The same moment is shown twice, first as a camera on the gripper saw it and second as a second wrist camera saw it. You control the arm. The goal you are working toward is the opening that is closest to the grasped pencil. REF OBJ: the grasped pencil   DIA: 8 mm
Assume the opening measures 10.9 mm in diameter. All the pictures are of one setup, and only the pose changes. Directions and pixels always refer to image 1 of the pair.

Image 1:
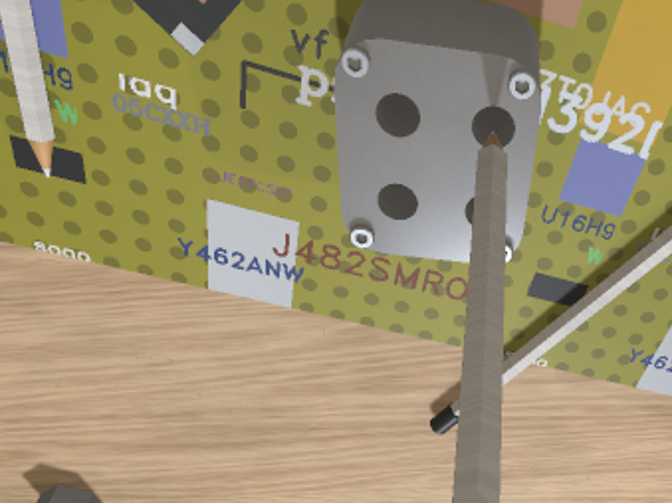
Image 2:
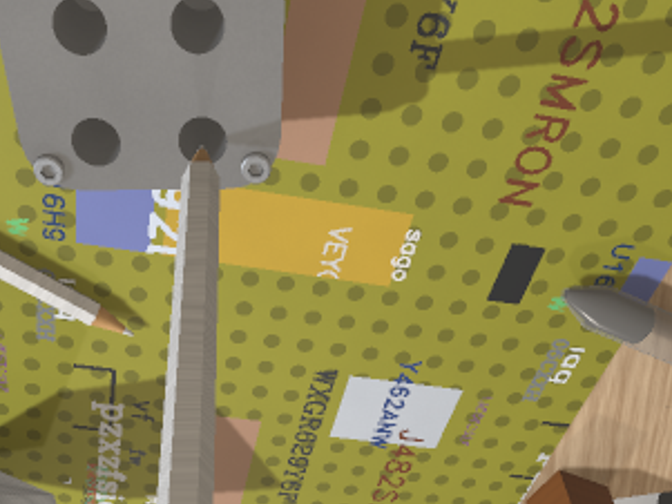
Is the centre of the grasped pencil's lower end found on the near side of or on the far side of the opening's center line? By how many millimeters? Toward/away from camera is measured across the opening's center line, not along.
0.0 mm

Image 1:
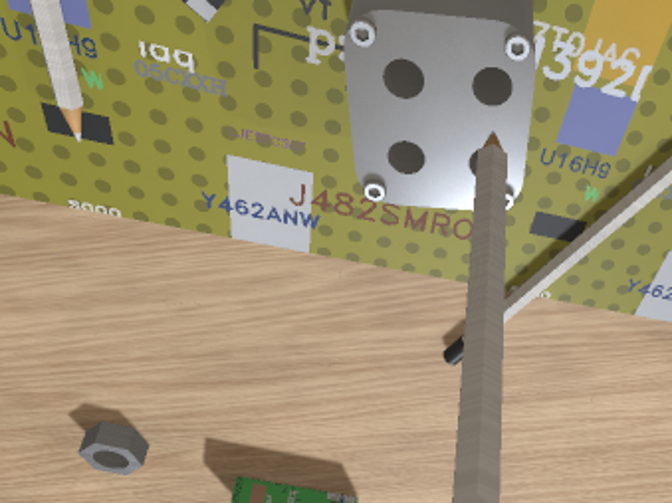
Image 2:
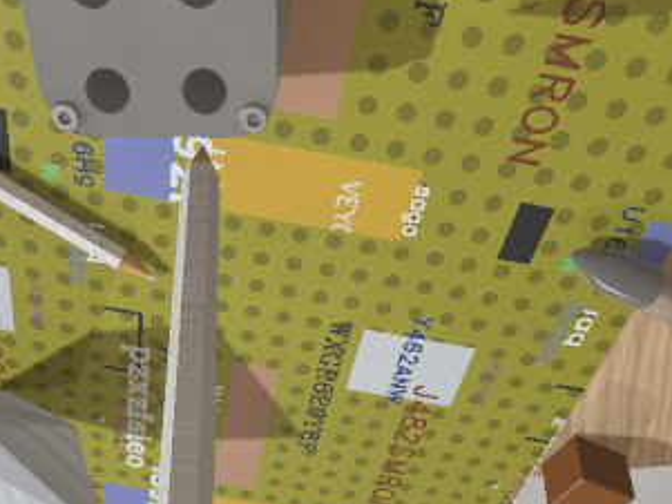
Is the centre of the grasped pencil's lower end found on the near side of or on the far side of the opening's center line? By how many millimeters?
2.9 mm to the near side

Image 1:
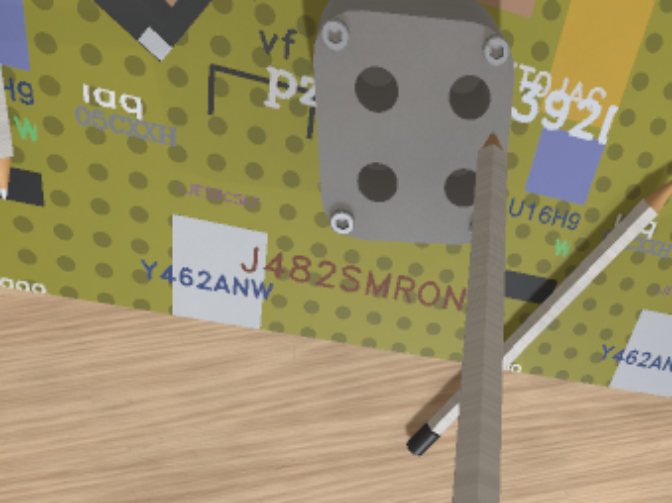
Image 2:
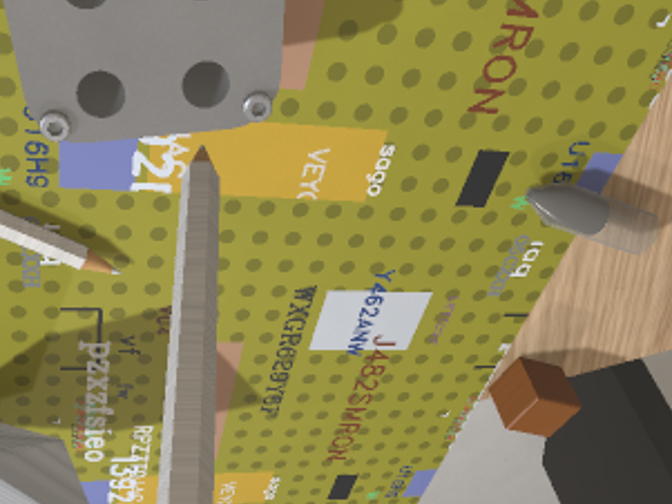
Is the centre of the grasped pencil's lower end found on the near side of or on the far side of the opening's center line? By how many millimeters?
4.9 mm to the far side

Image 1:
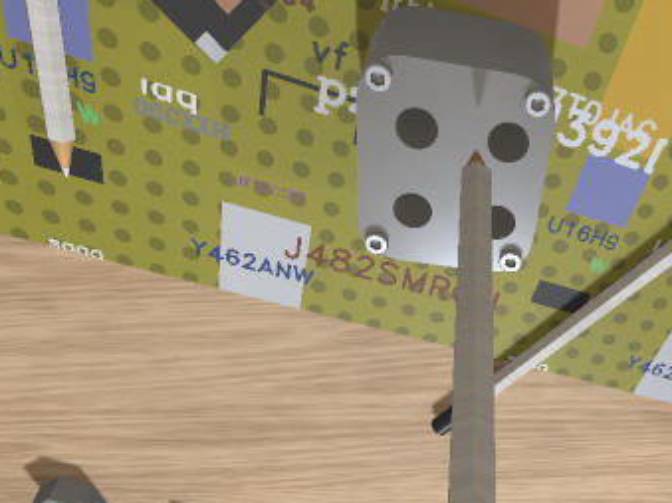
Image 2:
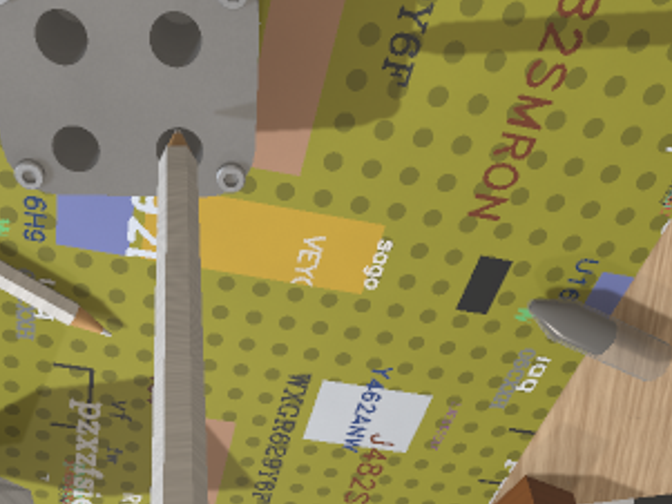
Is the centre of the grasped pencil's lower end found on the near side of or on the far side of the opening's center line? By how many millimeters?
0.8 mm to the near side

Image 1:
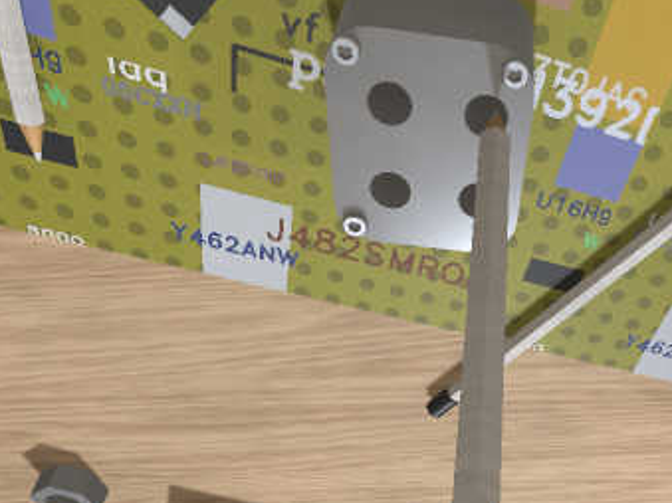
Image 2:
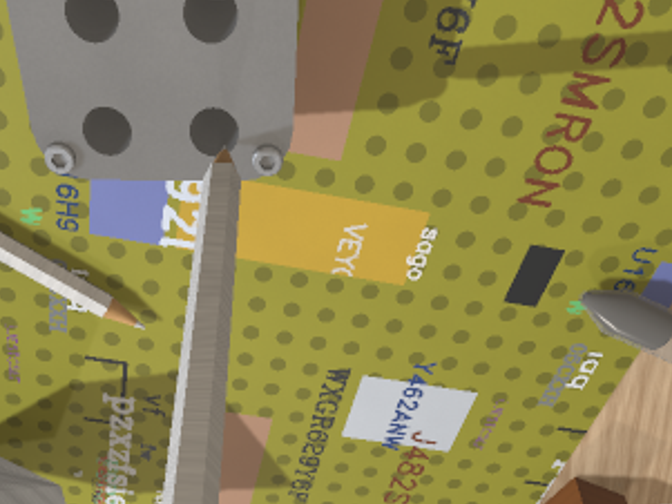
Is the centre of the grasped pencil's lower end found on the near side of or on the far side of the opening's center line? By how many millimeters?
2.4 mm to the near side
